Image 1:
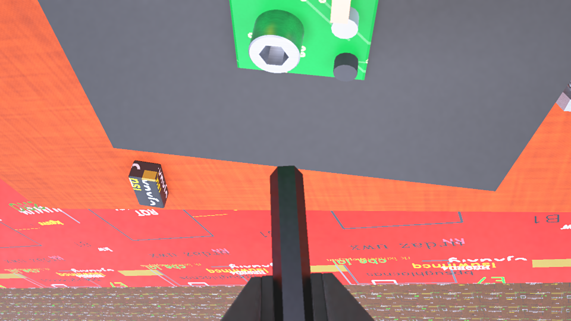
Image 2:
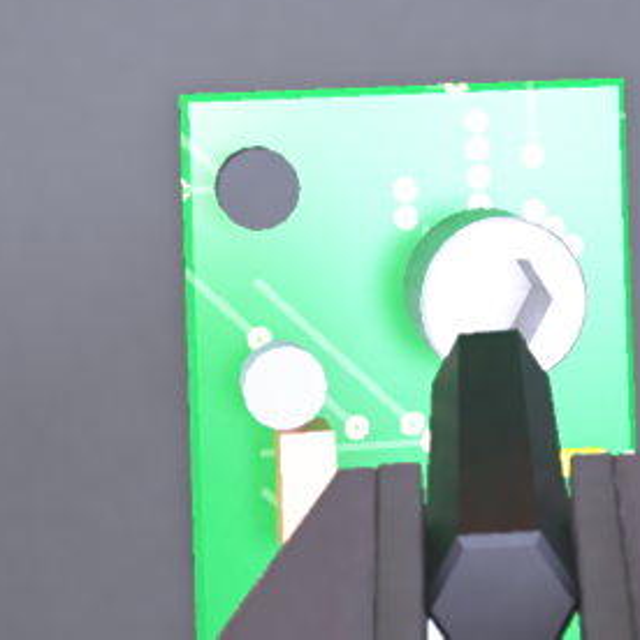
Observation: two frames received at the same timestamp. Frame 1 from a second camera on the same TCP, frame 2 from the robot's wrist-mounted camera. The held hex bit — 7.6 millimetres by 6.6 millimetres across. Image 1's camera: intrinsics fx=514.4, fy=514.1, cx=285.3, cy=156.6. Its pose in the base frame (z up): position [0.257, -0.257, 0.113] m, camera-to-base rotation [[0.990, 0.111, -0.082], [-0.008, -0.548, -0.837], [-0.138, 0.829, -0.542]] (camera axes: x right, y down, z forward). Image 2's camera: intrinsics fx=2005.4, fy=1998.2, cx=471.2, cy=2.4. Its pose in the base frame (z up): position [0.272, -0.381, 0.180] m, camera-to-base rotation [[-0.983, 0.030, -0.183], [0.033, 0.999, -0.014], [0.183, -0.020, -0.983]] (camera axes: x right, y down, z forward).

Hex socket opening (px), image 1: (273,55)
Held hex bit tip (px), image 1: (286,173)
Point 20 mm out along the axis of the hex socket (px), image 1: (261,114)
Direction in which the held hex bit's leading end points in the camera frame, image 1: [-0.04, -0.77, 0.64]
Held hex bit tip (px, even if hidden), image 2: (490,378)
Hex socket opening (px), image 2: (505,302)
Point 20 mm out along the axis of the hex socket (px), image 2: (560,336)
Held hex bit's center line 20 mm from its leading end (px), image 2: (496,483)
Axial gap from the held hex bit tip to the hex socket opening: 36.2 mm
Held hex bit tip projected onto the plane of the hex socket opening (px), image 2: (405,305)
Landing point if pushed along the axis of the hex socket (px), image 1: (304,59)
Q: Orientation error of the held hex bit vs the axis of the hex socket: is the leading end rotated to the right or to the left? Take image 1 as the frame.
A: Left
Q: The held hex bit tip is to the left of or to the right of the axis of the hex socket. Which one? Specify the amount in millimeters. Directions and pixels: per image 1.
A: 8.3 mm right
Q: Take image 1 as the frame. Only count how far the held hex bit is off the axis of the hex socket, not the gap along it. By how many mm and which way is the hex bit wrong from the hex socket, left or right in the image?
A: 8.3 mm right
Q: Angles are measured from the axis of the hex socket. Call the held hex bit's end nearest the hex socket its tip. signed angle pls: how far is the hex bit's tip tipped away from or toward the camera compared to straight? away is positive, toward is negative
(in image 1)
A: +8°
